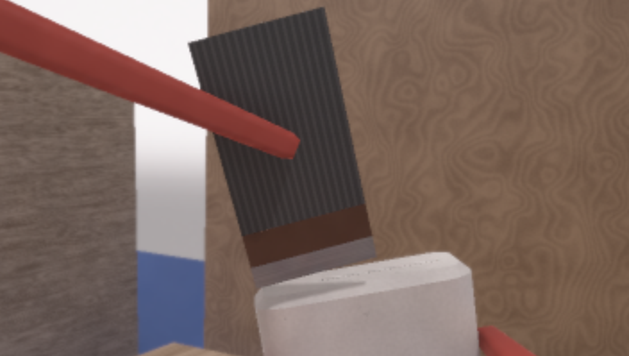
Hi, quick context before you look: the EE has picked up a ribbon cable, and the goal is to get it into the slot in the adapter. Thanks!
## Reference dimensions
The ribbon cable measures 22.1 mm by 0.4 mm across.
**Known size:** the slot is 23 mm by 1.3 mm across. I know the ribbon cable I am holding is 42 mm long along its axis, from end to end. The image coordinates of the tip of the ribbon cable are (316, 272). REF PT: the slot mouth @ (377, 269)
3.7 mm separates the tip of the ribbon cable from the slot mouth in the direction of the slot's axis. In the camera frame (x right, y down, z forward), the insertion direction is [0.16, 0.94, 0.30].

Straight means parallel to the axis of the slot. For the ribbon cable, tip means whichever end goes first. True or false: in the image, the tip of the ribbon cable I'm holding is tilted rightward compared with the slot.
True
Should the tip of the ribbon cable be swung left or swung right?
It should be swung left.
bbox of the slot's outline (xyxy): [318, 259, 437, 280]
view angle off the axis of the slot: 78 degrees
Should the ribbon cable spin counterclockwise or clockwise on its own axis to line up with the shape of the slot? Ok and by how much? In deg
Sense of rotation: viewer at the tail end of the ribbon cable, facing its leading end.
1 degree clockwise
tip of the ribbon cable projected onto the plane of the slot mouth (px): (319, 292)
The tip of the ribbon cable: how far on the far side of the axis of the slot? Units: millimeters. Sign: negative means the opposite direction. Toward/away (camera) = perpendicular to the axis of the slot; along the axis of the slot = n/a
-11.6
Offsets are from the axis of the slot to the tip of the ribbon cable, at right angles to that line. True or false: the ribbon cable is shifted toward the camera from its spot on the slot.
True
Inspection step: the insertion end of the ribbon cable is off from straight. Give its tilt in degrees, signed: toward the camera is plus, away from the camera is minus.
-9°
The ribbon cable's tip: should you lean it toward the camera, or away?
toward
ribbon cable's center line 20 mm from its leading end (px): (289, 163)
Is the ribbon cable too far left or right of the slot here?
left
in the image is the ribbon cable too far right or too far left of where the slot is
too far left
